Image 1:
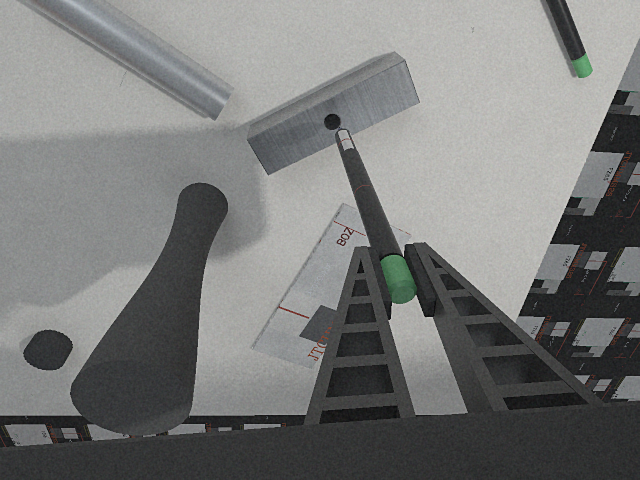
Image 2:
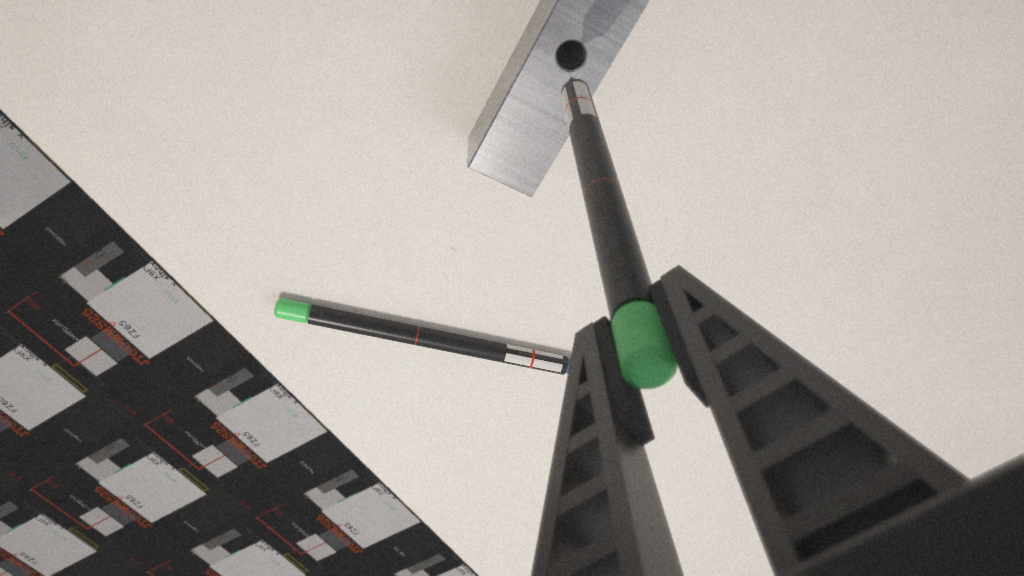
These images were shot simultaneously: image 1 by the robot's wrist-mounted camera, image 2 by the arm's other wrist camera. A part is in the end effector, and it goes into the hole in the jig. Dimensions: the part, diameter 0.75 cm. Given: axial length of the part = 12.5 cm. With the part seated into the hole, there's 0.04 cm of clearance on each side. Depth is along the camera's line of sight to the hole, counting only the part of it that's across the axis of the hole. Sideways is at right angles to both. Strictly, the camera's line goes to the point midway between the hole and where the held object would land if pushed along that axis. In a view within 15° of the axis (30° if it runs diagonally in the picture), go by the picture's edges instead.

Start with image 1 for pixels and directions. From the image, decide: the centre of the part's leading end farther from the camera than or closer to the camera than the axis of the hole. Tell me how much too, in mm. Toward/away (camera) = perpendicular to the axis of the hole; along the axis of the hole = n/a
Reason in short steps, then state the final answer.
Image 1: leading end at [339, 127], hole at [332, 122]
Image 2: leading end at [571, 78], hole at [571, 56]
Let g be the gap along the axis, d the offset away from image 1's camera, and s the offset to the right in image 1
s ≈ 2.7 mm
In image 1 it looks 3.5 mm out along the axis: 0.31 g + 0.95 d - 0.02 s = 3.5
In image 2 it looks 5.4 mm out along the axis: 0.29 g - 0.82 d + 0.49 s = 5.4
Solving: g = 12.8 mm, d = -0.4 mm
Final answer: 0.4 mm closer
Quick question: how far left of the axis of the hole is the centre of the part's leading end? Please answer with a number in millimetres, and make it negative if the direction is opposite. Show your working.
Leading end at [339, 127], hole at [332, 122]
Gap along the axis ≈ 12.8 mm
Pushed straight in, it lands at [337, 119]
Its miss has a component of 5.3 px right
Scale that way ≈ 1.98 px/mm
Offset = 5.3 / 1.98 = 2.7 mm
Final answer: -2.7
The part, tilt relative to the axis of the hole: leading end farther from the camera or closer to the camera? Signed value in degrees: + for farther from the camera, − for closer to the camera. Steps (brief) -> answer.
If it were straight, the part would be seen about 19° from end-on
It's seen about 20° from end-on
Its tail end leans 20 - 19 = 1° farther from the camera, so its leading end points closer to the camera
Final answer: -1
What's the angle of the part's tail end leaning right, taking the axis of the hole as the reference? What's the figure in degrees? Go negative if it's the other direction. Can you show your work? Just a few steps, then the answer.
Leading end at [339, 127]
50 mm back along its center line: [355, 169]
If it were straight, that would be at [352, 168]
The difference has a component of 2.6 px right
At about 2.62 px/mm, that's 2.6 / 2.62 = 1.0 mm
Its tail end leans asin(1.0 / 50) = 1° that way, so its leading end points left
Final answer: 1
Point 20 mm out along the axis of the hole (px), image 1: [335, 135]
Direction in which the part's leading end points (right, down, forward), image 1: [-0.08, -0.54, 0.84]
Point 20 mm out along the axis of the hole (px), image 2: [579, 77]
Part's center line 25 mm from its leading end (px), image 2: [580, 110]
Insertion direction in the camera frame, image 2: [-0.04, -0.54, 0.84]
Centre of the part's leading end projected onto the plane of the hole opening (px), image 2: [566, 64]
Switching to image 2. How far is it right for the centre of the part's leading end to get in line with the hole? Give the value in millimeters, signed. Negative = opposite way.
2.0
